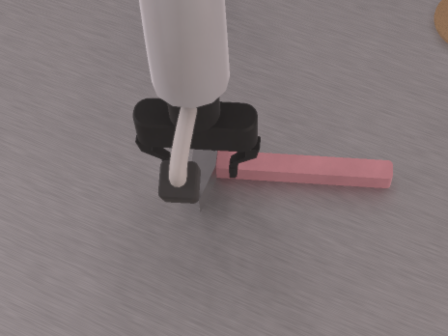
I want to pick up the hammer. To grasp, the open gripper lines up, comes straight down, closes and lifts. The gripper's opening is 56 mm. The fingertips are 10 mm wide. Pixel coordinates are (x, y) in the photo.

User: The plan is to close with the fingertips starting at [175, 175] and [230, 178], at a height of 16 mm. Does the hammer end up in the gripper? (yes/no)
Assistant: yes
